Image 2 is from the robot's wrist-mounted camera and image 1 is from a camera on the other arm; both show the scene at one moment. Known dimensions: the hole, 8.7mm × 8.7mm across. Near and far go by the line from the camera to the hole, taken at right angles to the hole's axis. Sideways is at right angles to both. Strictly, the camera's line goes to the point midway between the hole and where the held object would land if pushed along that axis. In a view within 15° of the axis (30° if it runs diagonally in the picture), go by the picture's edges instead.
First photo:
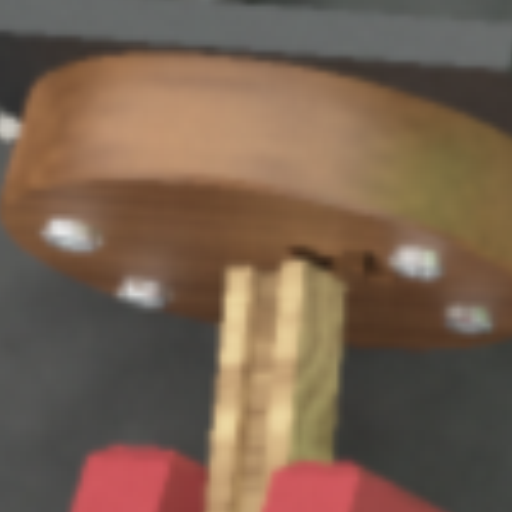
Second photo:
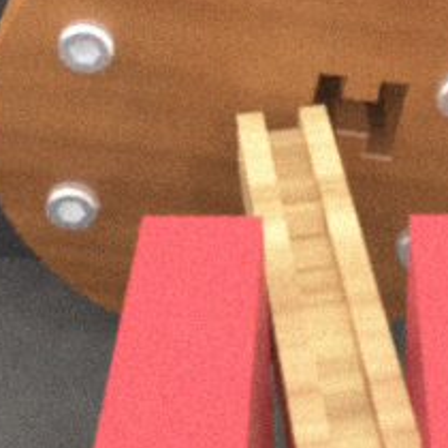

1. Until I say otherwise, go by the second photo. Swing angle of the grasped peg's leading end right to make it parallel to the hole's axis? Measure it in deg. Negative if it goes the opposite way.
+8
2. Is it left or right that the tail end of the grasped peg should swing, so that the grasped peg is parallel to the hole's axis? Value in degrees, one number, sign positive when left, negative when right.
+8
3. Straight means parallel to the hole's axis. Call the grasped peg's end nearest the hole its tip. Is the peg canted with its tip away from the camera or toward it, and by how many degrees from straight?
Tip toward the camera, 2°
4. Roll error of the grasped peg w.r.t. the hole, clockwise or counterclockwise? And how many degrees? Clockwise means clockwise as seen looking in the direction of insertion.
Counterclockwise, 11°
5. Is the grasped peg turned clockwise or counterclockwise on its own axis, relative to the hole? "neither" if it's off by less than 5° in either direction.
Counterclockwise
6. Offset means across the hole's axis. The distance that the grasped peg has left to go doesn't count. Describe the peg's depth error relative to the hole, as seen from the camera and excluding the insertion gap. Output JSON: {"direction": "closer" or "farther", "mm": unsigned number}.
{"direction": "farther", "mm": 2.2}
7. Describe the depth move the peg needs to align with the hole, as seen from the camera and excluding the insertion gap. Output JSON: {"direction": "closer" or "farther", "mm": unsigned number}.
{"direction": "closer", "mm": 2.2}
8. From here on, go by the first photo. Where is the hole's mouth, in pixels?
(340, 263)
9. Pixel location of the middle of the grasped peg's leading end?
(287, 277)
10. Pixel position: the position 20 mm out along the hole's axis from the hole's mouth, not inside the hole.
(296, 453)
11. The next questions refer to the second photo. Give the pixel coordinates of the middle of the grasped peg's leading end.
(281, 144)
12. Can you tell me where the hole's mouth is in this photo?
(355, 117)
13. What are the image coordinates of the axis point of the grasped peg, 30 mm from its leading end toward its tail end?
(337, 393)
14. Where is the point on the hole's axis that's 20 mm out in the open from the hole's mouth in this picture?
(369, 261)
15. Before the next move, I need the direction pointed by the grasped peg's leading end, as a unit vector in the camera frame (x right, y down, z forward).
[-0.16, -0.53, 0.84]
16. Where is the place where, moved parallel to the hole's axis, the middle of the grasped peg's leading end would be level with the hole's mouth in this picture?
(281, 139)
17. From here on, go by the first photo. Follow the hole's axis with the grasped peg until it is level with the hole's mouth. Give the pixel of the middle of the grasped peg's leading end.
(289, 269)
